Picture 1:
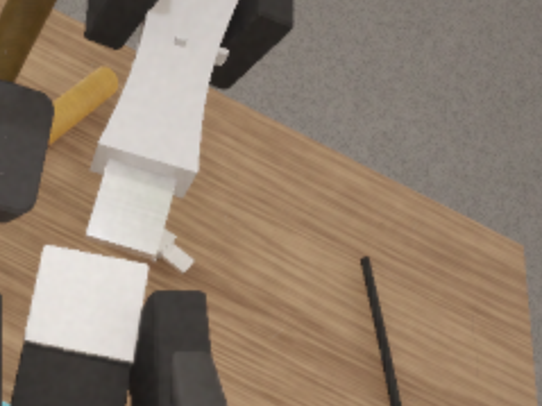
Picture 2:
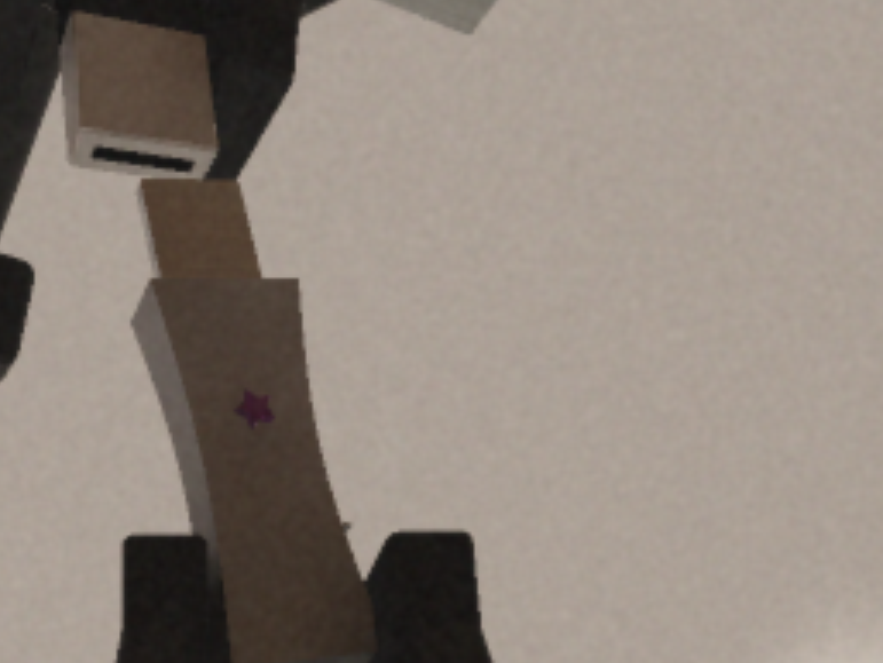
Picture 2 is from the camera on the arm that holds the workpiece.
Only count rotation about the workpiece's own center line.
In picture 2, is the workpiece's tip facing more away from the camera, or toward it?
away
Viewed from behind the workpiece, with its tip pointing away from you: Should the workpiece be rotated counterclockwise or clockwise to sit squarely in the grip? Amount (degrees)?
counterclockwise, 17°
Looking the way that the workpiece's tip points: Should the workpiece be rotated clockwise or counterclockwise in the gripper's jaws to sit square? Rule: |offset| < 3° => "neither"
counterclockwise
